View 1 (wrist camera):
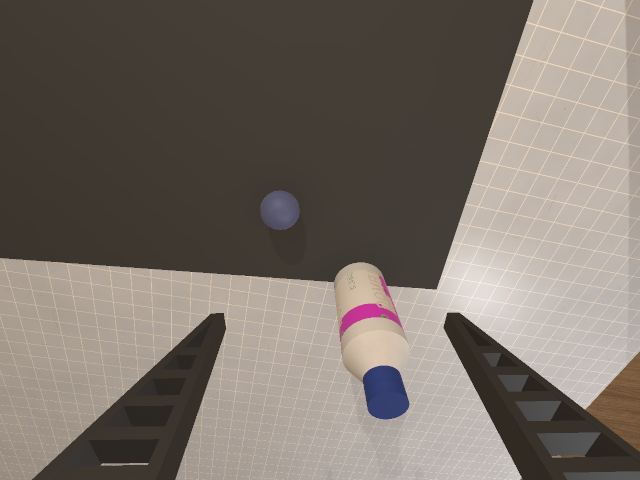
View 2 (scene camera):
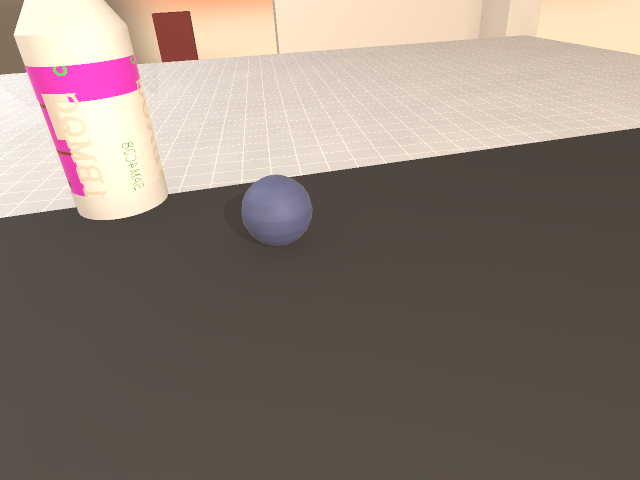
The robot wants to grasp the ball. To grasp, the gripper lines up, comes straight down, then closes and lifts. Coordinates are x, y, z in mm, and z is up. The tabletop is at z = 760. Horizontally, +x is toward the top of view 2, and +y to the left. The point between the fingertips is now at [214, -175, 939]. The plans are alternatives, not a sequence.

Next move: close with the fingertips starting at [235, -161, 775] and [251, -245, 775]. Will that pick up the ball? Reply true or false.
true

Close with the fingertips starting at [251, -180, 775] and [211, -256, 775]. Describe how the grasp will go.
It's held firmly, and lifts cleanly.

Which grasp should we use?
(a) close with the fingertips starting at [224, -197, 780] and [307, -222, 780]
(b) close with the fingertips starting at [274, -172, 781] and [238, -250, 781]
(a)

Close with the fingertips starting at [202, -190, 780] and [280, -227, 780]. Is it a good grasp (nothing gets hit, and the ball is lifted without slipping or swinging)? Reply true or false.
true

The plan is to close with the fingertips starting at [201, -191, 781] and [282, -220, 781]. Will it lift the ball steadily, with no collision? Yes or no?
Yes

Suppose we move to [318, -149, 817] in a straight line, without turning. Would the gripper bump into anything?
Yes.
